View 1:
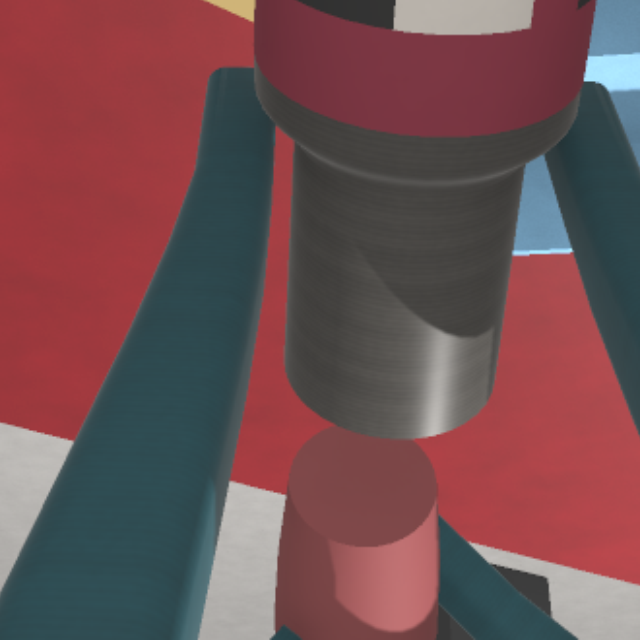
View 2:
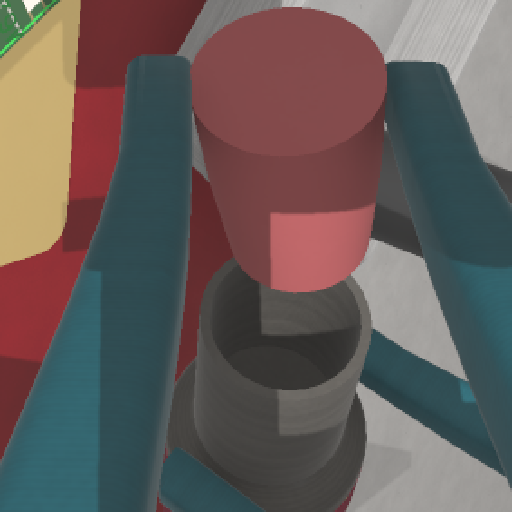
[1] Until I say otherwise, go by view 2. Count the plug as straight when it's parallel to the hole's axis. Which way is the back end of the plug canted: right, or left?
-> It's canted left.
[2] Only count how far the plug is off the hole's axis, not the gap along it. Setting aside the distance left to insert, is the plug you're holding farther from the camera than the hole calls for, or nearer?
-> Farther
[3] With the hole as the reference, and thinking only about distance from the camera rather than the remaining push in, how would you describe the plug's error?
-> Further from the camera than the target
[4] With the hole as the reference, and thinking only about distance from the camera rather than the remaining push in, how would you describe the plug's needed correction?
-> Closer to the camera
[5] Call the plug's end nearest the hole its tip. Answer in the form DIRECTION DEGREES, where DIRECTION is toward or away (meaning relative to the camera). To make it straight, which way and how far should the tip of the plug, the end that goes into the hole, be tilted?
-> away 1.7
